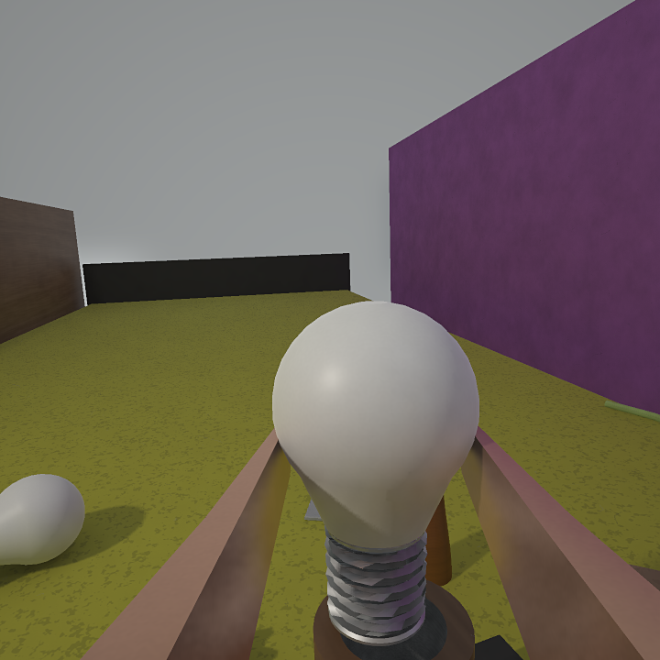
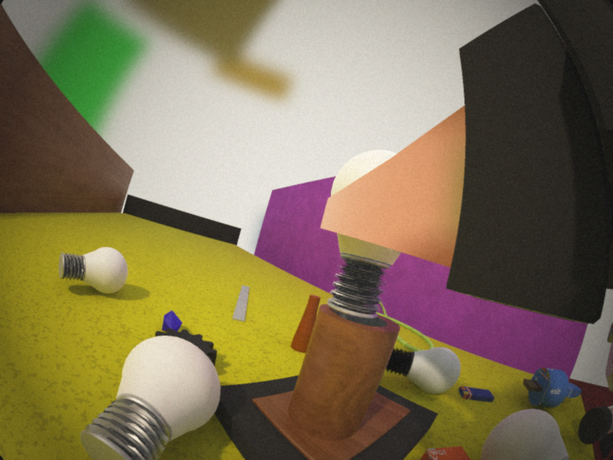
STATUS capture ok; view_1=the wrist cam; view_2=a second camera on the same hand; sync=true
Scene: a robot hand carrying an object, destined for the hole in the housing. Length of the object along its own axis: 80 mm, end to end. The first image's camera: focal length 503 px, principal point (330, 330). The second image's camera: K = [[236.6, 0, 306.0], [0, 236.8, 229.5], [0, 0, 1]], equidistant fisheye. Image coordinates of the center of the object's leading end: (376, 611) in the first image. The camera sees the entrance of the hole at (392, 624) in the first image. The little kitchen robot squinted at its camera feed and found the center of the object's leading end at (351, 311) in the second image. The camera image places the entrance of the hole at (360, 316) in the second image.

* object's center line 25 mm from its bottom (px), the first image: (375, 521)
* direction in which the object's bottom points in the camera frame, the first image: [0.03, 0.99, 0.16]
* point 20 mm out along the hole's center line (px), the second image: (371, 277)
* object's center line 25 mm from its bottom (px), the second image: (365, 261)
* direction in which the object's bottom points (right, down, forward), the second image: [-0.26, 0.96, -0.10]
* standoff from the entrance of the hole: 1.6 mm
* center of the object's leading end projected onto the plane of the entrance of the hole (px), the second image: (350, 314)
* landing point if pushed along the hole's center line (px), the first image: (376, 616)

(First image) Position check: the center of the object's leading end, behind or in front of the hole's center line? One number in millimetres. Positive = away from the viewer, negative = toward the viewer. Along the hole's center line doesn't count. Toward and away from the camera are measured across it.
2.4

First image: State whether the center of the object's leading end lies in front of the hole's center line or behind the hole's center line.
behind

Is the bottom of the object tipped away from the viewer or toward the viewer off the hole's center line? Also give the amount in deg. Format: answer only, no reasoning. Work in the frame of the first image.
1° toward

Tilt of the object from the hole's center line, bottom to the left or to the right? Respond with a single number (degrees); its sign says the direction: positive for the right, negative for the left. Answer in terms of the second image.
0
